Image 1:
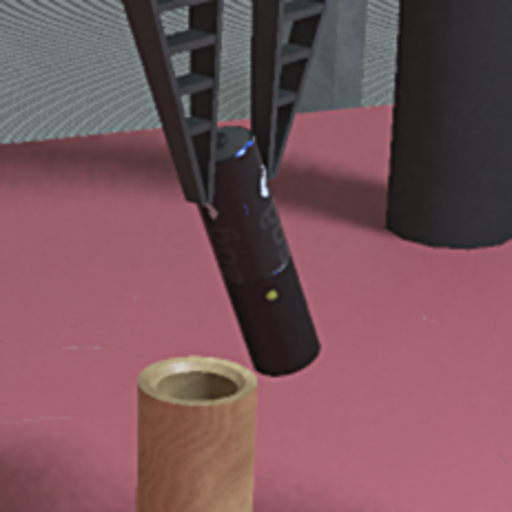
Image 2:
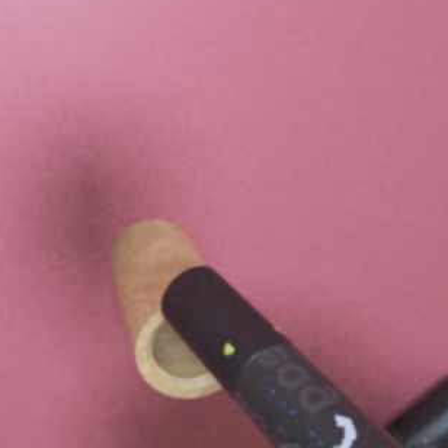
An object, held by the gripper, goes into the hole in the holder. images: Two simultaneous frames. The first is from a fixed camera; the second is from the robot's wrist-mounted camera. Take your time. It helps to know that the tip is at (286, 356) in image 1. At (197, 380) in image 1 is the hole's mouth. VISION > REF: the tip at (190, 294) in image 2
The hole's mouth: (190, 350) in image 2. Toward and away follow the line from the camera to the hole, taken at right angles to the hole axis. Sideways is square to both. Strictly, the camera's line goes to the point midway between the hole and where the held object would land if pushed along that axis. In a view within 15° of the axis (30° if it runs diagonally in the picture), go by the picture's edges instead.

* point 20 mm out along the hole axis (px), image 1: (199, 291)
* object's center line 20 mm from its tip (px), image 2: (255, 363)
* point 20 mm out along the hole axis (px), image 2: (217, 413)
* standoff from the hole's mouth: 10.0 mm
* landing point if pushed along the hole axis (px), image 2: (178, 270)
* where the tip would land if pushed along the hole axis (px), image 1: (284, 401)
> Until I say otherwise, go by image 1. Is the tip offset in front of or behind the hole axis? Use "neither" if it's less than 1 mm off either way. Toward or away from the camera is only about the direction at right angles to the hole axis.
in front
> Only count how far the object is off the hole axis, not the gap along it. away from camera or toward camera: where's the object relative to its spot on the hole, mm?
toward camera, 8.7 mm
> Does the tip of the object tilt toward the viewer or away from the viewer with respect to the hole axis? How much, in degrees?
12° away
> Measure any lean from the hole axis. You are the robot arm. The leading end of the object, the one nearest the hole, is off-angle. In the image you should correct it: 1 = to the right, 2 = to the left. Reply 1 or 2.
2
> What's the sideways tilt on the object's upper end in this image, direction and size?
Left, 18°
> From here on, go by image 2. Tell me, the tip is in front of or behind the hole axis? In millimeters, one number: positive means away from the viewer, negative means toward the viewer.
-19.5
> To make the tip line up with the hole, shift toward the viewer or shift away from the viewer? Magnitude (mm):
19.5 mm away
